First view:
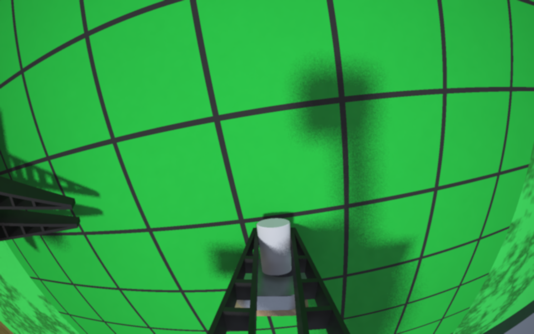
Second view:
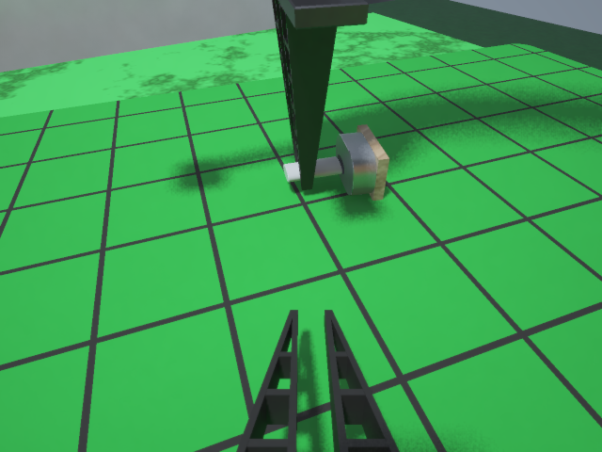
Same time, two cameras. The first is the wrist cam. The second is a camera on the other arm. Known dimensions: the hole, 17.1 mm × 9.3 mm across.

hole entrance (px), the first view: (282, 271)
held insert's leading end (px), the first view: (276, 270)
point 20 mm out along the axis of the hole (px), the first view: (283, 244)
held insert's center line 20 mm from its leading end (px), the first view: (274, 242)
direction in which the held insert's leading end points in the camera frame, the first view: [0.07, 0.91, 0.42]
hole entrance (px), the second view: (340, 164)
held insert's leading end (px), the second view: (338, 165)
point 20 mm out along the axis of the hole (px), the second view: (308, 167)
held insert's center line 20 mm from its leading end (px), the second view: (306, 170)
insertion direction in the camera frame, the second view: [0.99, -0.13, 0.11]
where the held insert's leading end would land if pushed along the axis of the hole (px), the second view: (342, 164)
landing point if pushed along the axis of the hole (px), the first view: (276, 273)
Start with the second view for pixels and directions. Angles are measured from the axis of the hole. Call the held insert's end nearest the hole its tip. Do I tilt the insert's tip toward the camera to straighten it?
Yes.
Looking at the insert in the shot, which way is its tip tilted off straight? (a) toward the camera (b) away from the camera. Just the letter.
b
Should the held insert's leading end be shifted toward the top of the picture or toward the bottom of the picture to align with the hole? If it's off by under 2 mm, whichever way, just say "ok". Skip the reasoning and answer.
ok
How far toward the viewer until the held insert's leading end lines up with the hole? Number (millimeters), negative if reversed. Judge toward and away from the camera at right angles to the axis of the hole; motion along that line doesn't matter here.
-3.5
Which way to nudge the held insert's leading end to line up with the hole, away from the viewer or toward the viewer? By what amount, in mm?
3.5 mm away
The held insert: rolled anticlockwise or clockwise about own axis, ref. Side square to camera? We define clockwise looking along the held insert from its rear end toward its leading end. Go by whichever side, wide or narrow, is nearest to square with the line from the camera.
clockwise
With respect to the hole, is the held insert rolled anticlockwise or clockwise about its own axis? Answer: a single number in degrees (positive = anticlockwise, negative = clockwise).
0
